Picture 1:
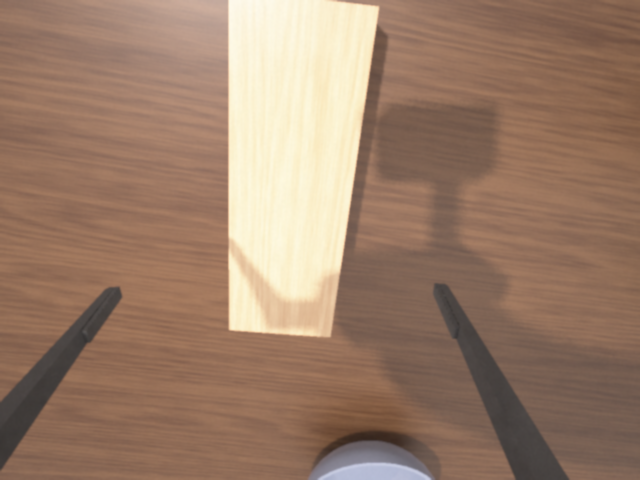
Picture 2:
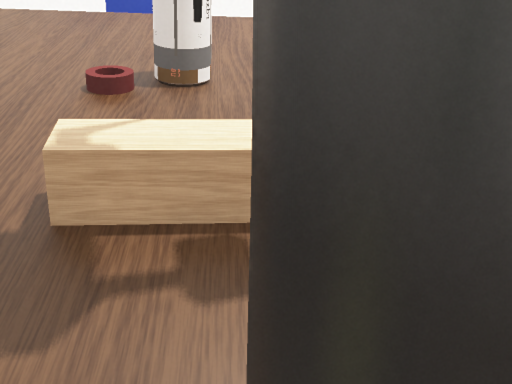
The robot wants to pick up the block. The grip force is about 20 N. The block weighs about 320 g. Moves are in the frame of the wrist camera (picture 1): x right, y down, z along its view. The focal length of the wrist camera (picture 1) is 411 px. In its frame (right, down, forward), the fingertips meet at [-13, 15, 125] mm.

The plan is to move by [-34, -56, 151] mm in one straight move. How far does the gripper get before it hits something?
About 99 mm

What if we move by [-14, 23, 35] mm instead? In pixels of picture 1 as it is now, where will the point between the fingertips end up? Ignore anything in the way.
[251, 337]

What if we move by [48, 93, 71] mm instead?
[393, 466]

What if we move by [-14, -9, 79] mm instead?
[266, 253]

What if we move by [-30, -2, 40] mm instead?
[213, 273]

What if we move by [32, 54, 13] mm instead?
[375, 445]

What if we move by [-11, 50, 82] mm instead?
[273, 368]

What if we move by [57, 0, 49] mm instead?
[422, 275]

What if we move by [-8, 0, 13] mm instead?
[258, 285]
